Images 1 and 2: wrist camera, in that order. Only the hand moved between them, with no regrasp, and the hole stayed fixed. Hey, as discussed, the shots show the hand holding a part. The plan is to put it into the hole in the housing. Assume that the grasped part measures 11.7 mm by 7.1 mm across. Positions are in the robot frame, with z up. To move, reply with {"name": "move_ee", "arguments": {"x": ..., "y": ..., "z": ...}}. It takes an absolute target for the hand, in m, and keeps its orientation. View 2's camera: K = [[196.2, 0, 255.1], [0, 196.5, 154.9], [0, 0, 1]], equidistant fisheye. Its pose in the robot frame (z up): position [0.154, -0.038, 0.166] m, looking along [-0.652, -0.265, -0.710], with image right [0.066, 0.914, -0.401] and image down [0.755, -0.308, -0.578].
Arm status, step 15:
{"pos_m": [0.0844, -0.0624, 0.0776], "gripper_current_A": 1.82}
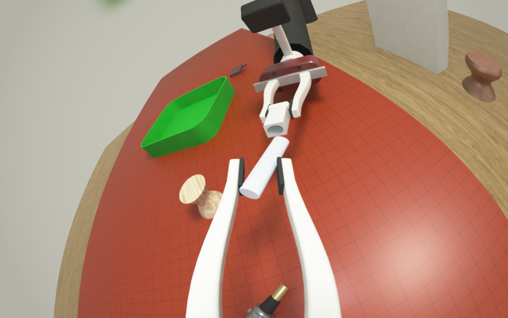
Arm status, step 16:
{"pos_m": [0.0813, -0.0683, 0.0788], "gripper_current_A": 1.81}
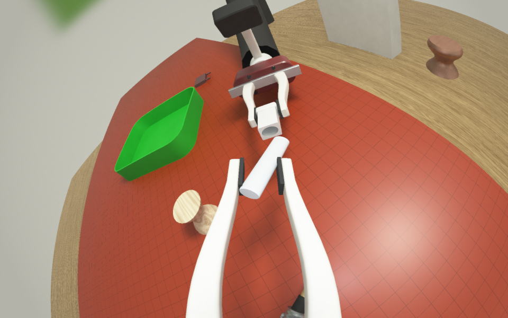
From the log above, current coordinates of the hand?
[0.0813, -0.0683, 0.0788]
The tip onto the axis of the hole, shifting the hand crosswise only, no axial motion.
{"name": "move_ee", "arguments": {"x": 0.0813, "y": -0.0761, "z": 0.0786}}
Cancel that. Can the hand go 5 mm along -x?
{"name": "move_ee", "arguments": {"x": 0.0763, "y": -0.0683, "z": 0.0788}}
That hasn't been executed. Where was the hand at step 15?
[0.0844, -0.0624, 0.0776]
